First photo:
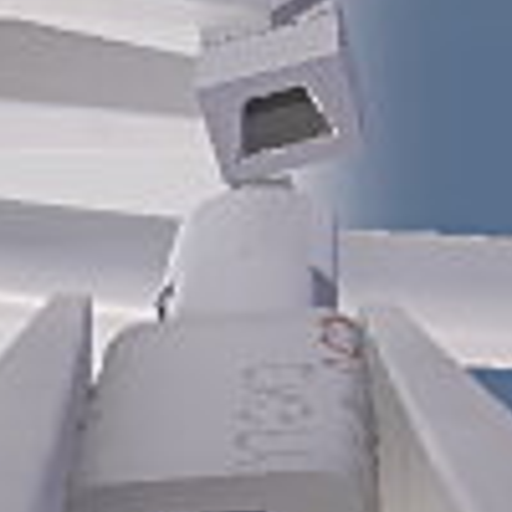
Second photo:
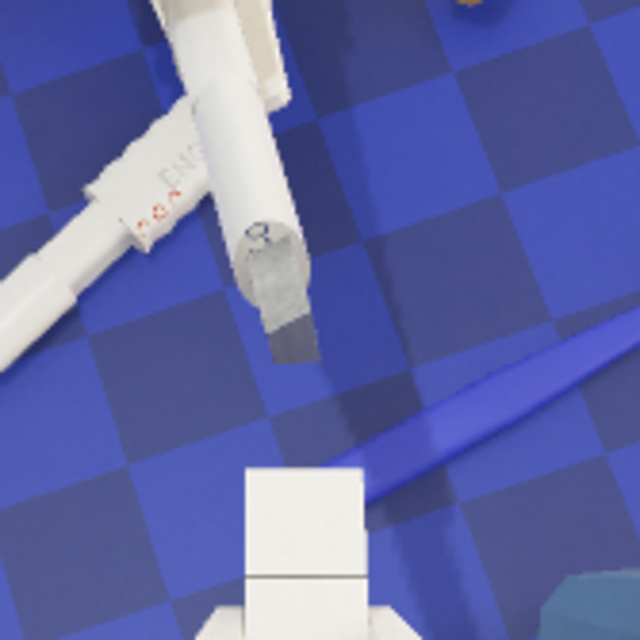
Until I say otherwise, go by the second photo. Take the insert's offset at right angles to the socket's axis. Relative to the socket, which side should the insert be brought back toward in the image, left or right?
Right
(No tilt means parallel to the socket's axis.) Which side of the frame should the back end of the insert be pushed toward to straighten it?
Right
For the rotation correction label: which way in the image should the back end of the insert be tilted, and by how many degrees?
Right, 12°
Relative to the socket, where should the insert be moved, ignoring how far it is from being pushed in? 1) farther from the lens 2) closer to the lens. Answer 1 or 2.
1
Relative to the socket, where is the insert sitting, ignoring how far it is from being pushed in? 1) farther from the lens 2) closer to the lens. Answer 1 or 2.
2
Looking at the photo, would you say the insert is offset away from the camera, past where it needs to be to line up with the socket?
No
